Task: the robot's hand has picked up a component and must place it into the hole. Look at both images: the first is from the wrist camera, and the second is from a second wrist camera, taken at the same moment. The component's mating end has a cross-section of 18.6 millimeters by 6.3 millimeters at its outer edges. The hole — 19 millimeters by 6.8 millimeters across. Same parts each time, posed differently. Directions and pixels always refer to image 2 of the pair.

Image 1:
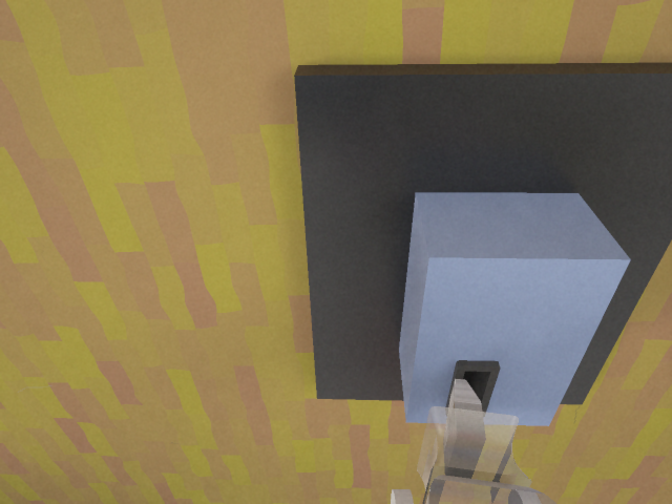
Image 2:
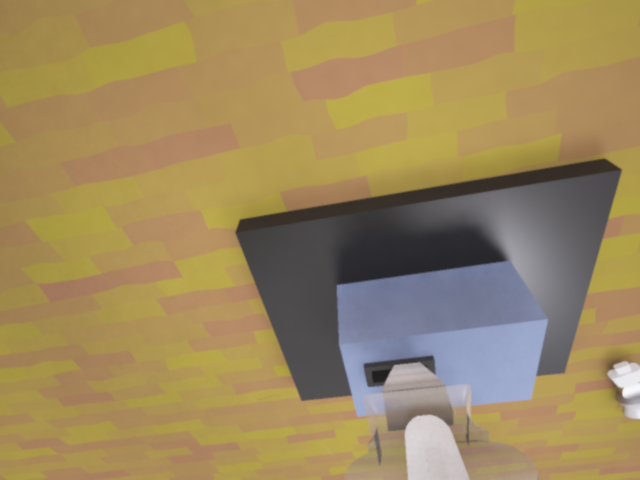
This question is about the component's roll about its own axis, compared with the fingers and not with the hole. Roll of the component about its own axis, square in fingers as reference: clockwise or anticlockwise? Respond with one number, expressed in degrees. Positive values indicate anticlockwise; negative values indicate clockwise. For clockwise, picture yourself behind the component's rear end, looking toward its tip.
0
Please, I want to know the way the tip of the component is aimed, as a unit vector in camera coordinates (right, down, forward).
[0.02, -0.49, 0.87]

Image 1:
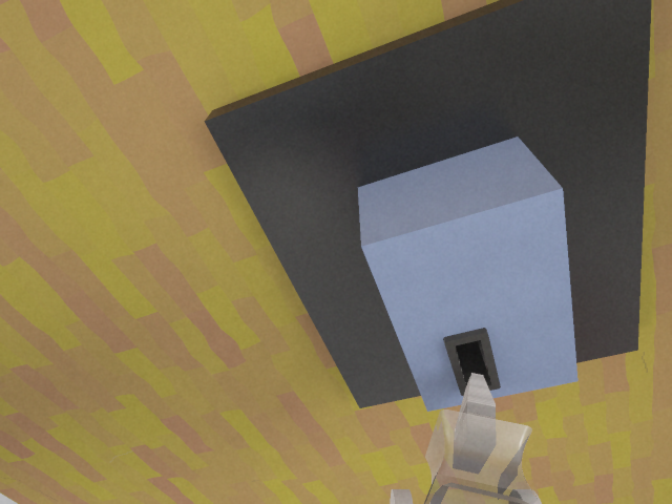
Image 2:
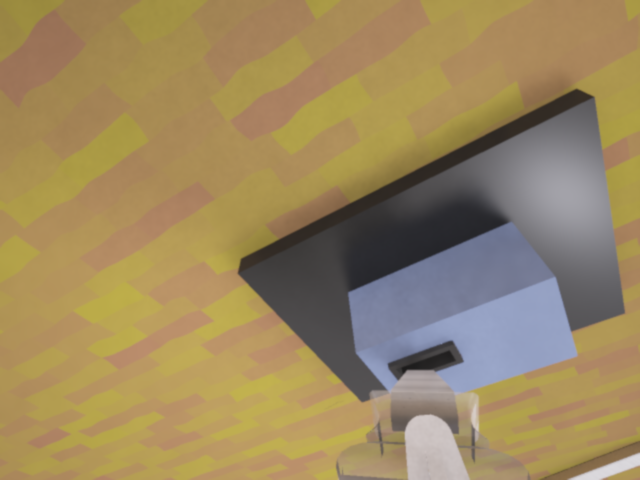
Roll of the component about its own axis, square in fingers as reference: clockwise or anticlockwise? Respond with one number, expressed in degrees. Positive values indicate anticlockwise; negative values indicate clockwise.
1
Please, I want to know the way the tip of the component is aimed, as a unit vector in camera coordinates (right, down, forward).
[0.18, -0.43, 0.89]

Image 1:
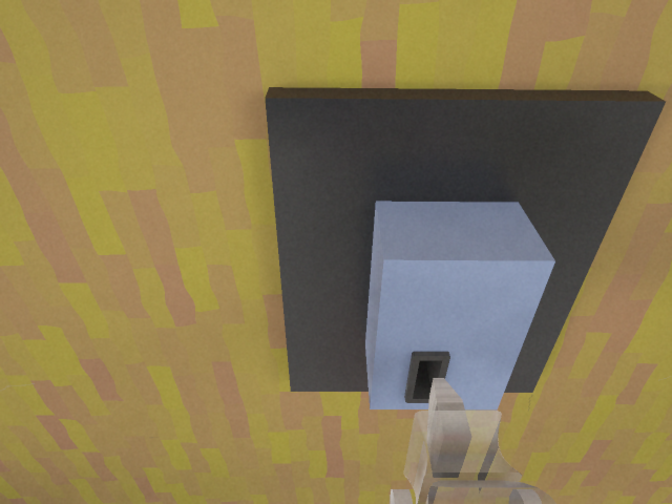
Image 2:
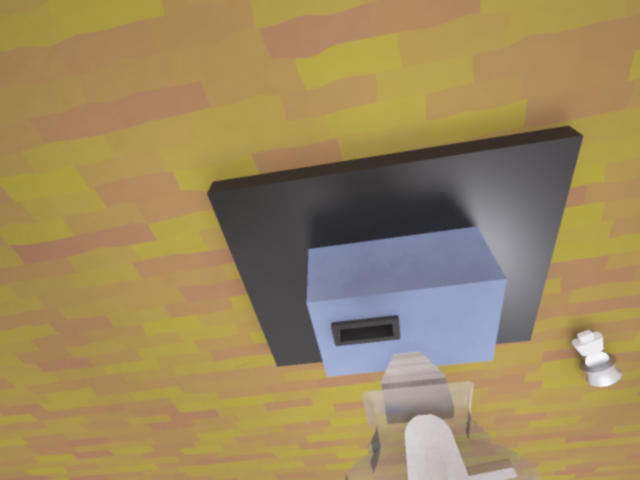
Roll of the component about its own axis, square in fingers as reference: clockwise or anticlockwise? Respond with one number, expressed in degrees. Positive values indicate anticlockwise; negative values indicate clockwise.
0
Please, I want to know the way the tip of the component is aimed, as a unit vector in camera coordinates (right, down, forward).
[0.00, -0.61, 0.80]
